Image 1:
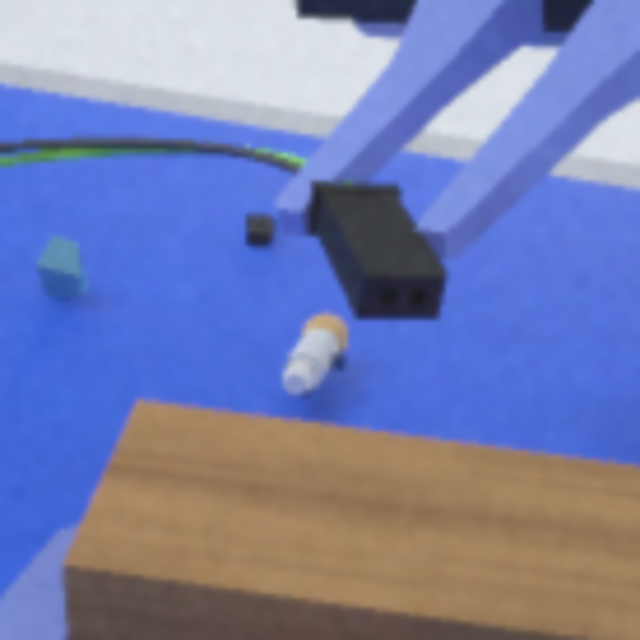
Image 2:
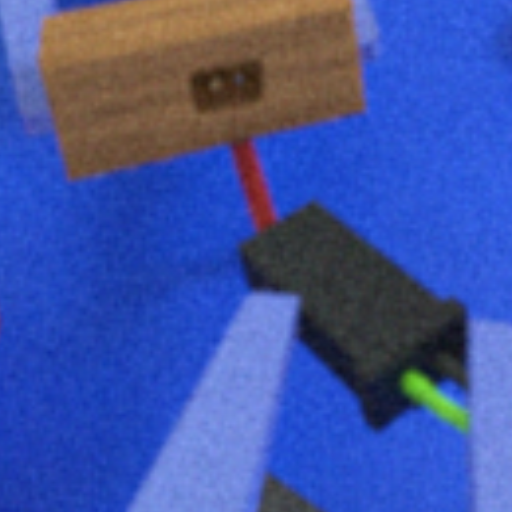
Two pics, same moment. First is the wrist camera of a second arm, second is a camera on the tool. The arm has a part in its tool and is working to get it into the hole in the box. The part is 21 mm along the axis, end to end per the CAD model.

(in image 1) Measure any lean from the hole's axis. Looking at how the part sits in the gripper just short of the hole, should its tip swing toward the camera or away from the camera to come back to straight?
Its tip should swing 5° away from the camera.
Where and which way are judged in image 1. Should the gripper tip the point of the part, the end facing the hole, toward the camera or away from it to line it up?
Away from it
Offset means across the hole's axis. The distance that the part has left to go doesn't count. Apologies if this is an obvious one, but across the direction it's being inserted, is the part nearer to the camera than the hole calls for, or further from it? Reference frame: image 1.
further
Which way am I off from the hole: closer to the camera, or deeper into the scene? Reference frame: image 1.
Deeper into the scene.
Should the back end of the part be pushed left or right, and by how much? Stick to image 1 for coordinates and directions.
Right, 21°
